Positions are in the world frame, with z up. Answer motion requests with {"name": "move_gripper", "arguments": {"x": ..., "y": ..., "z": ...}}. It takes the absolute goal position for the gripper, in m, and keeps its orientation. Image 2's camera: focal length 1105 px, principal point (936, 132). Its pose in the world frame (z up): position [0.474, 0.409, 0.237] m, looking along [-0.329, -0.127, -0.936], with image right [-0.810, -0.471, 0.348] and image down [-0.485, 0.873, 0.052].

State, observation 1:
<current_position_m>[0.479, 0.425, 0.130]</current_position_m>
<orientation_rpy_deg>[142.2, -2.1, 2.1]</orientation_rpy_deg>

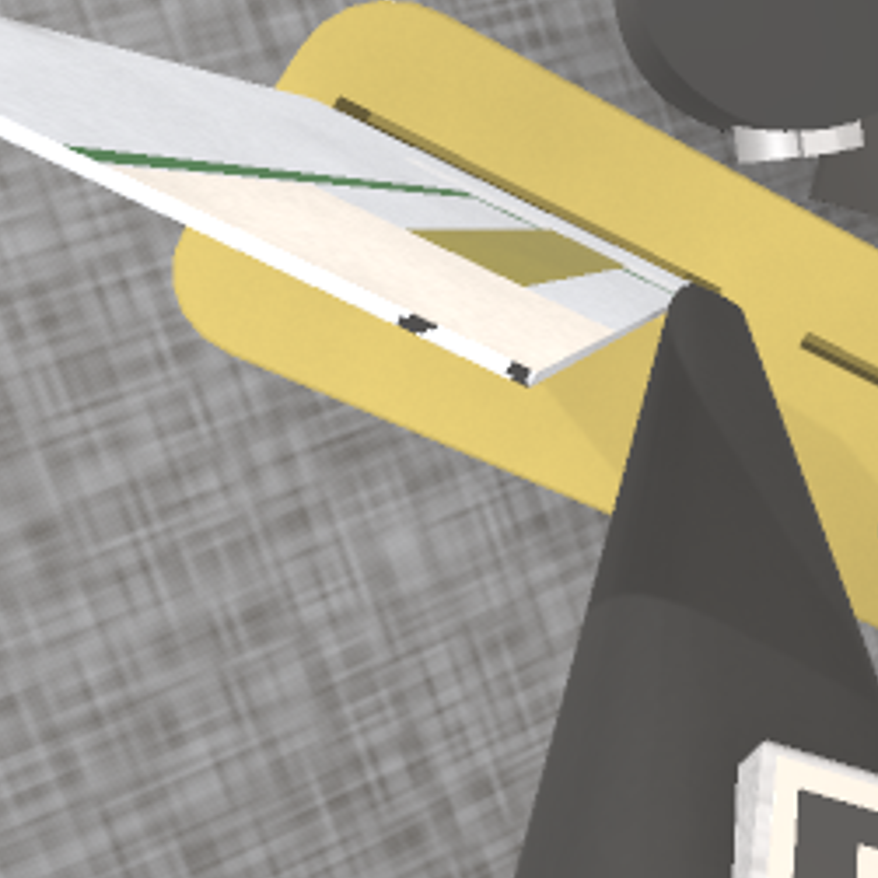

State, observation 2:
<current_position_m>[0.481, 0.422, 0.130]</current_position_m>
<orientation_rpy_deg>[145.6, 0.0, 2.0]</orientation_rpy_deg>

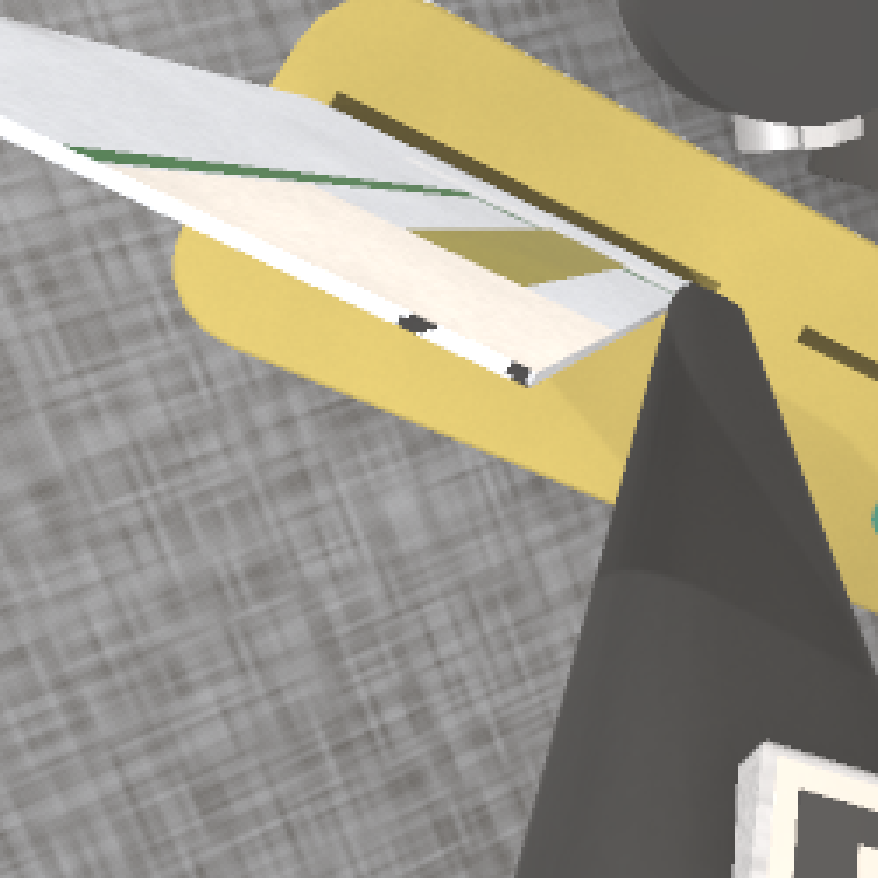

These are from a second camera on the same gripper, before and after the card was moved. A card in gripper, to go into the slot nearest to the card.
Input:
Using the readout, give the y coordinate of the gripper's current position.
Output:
0.422
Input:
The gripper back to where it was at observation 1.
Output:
{"name": "move_gripper", "arguments": {"x": 0.479, "y": 0.425, "z": 0.130}}
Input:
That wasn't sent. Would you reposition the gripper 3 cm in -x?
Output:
{"name": "move_gripper", "arguments": {"x": 0.451, "y": 0.422, "z": 0.130}}
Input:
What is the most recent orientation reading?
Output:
[145.6, 0.0, 2.0]
